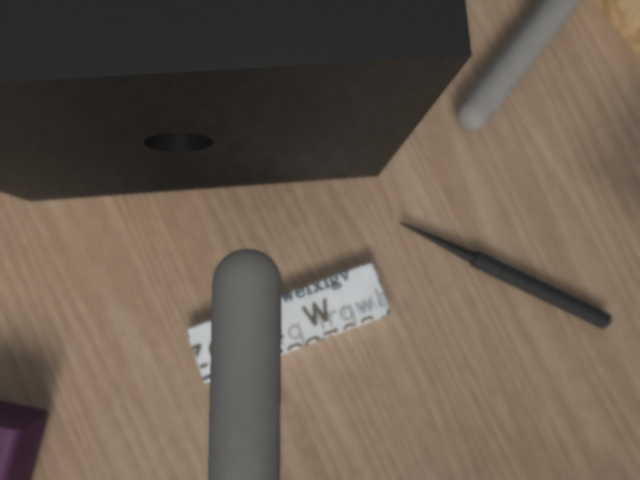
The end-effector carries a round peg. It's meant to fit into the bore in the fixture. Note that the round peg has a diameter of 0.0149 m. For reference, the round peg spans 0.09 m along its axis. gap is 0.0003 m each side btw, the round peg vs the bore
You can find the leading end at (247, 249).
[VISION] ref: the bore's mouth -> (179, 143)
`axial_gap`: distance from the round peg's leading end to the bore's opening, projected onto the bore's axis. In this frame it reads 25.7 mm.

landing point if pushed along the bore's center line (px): (239, 133)
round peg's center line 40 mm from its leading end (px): (244, 439)
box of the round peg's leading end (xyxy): [240, 248, 254, 249]
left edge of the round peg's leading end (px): (240, 249)
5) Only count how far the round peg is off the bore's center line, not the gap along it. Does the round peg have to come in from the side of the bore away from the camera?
No
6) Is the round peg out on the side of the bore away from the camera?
No
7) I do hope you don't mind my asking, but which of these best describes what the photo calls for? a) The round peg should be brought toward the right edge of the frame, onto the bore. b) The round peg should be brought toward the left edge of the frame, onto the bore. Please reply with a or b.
b
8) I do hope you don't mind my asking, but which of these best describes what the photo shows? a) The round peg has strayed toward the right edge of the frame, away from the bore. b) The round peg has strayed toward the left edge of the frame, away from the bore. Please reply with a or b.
a
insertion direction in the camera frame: [-0.08, -0.99, 0.09]
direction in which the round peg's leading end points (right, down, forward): [0.00, -1.00, 0.10]
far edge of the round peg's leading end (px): (247, 249)
